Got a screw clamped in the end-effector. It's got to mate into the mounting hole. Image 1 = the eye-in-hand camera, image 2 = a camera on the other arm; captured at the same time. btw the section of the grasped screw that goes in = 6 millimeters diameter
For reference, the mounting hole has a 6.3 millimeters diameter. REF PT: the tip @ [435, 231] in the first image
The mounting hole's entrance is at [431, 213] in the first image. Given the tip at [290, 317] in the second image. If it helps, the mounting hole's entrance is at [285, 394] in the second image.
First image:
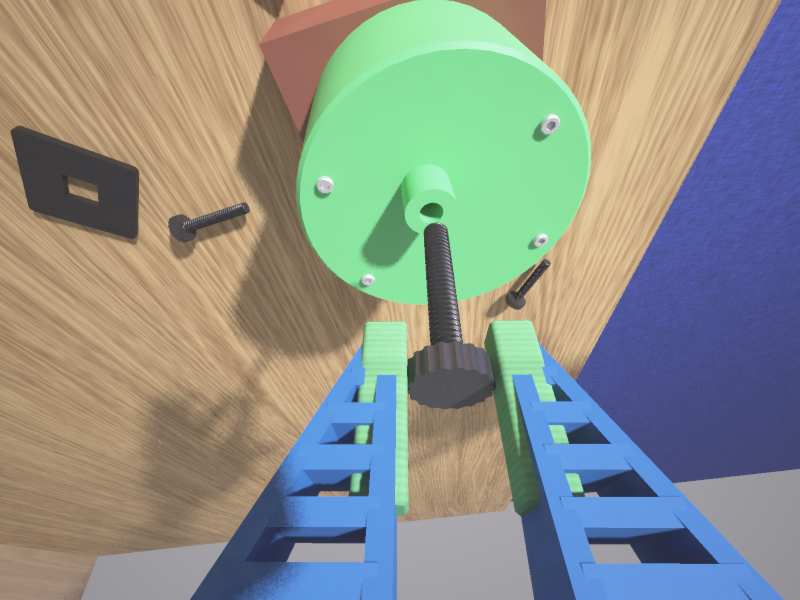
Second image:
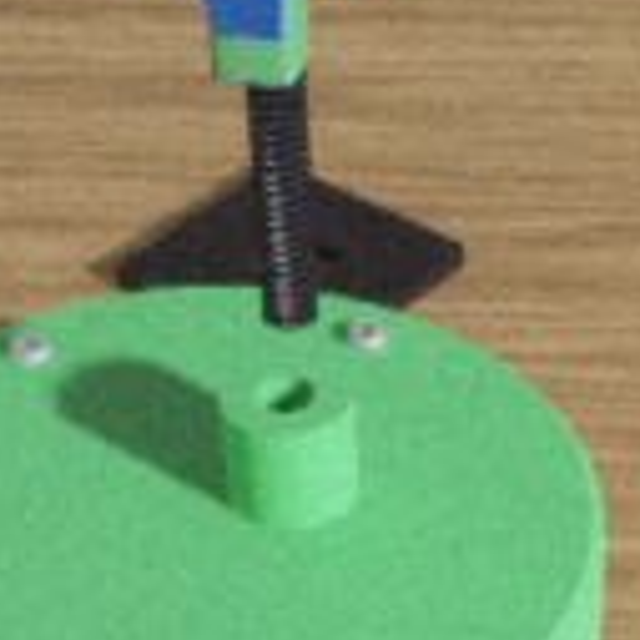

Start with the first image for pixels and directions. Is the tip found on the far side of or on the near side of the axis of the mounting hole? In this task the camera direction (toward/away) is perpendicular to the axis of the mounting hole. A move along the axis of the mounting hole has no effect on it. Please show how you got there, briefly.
The first image: tip at [435, 231], mounting hole at [431, 213]
The second image: tip at [290, 317], mounting hole at [285, 394]
Let g be the gap along the axis, d the offset away from the first image's camera, and s the offset to the right in the first image
s ≈ 0.0 mm
In the first image it looks 4.4 mm out along the axis: 0.59 g + 0.81 d = 4.4
In the second image it looks 7.4 mm out along the axis: 0.81 g + 0.01 d - 0.59 s = 7.4
Solving: g = 9.2 mm, d = -1.2 mm
Answer: Near side
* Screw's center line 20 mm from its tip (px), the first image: [441, 293]
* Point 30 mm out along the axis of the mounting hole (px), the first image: [451, 299]
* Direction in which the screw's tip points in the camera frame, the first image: [0.01, -0.75, 0.66]
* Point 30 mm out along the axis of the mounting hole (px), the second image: [261, 129]
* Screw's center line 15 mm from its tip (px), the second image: [281, 177]
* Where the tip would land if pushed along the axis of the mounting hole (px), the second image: [297, 393]
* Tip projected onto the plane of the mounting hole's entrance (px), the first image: [430, 209]

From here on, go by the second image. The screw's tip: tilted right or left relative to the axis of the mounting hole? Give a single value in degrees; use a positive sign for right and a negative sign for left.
-1
